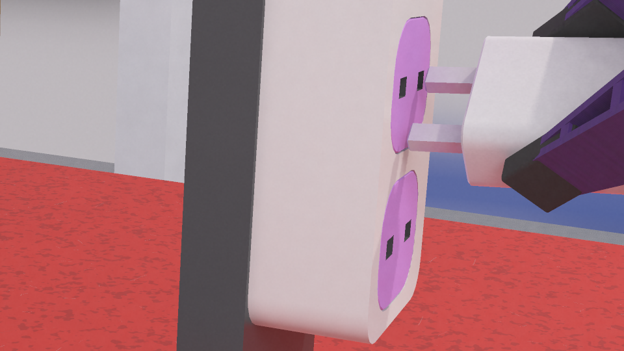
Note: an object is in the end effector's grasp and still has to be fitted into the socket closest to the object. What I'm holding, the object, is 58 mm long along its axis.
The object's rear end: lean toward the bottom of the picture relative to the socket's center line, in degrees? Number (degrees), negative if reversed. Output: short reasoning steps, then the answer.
Tip at (418, 107)
30 mm back along its center line: (530, 111)
If it were straight, that would be at (530, 119)
The difference has a component of 7.7 px toward the top of the picture
At about 3.84 px/mm, that's 7.7 / 3.84 = 2.0 mm
Its rear end leans asin(2.0 / 30) = 4° that way, so its tip points toward the bottom of the picture
Answer: -4
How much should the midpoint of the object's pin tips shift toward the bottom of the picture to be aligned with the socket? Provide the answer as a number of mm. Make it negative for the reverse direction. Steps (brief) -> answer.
Tip at (418, 107), socket at (412, 84)
Gap along the axis ≈ 2.4 mm
Pushed straight in, it lands at (409, 106)
Its miss has a component of 22.7 px toward the bottom of the picture
Scale that way ≈ 3.72 px/mm
Offset = 22.7 / 3.72 = 6.1 mm
Answer: -6.1
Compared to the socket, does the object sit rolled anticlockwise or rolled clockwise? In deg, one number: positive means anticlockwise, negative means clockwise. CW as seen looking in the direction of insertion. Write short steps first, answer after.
Across its tip, its midline runs from (407, 145) to (429, 71)
Matched to the socket, that would run from (404, 113) to (431, 102)
So it's rolled about 39° anticlockwise
Answer: 39
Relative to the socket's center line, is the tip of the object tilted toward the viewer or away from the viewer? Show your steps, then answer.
If it were straight, the object would be seen about 79° from end-on
It's seen about 75° from end-on
Its rear end leans 79 - 75 = 4° toward the viewer, so its tip points away from the viewer
Answer: Away
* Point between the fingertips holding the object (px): (539, 118)
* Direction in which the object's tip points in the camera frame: [-0.94, -0.05, 0.34]
